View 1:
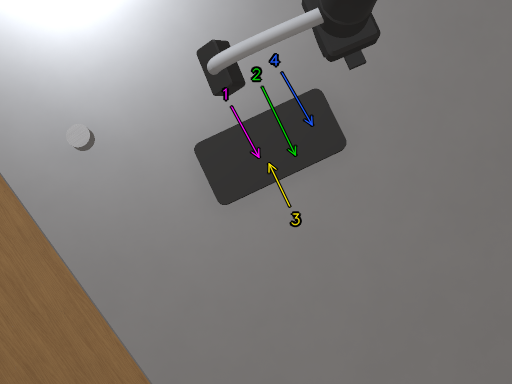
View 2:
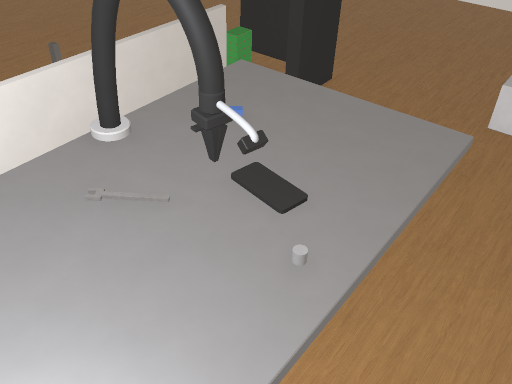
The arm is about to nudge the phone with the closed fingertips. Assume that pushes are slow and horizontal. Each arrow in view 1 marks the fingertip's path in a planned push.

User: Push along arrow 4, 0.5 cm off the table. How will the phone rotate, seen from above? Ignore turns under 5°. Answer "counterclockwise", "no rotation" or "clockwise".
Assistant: clockwise

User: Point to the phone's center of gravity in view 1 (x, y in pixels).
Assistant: (270, 146)
